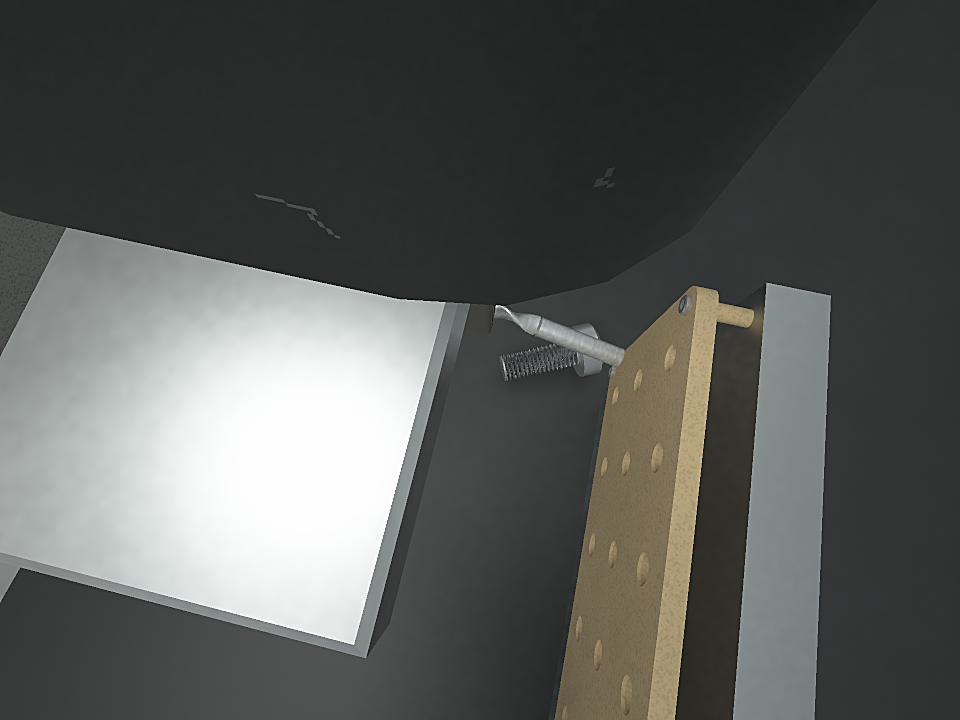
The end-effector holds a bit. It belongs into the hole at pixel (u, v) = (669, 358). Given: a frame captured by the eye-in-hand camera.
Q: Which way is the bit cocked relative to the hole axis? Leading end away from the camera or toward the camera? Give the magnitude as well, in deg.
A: Away, 8 deg
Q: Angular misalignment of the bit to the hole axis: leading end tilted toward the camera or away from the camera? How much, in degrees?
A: Away, 8 deg
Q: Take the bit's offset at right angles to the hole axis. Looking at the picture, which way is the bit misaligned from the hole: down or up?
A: Down
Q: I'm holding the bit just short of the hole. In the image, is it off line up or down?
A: down
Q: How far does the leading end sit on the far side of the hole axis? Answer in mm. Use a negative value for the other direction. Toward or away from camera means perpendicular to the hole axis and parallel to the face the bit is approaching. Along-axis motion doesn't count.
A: 18
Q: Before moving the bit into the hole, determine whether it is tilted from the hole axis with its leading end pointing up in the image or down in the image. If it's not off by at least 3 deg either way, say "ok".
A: Down
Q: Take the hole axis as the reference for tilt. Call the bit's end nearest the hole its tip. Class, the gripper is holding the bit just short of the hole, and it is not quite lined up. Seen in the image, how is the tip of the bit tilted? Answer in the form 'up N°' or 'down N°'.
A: down 9°
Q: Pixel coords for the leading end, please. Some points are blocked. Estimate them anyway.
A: (621, 358)
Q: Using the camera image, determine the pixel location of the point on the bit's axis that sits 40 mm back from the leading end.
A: (505, 313)
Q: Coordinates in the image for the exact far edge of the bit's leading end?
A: (618, 357)
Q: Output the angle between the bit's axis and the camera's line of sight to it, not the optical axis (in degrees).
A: 70 deg
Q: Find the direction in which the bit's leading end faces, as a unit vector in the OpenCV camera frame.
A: [0.93, 0.35, 0.09]
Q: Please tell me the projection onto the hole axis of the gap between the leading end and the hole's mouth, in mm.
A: 9 mm
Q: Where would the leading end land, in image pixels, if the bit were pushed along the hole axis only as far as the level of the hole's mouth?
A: (649, 364)
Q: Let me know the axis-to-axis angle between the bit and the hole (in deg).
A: 12 deg
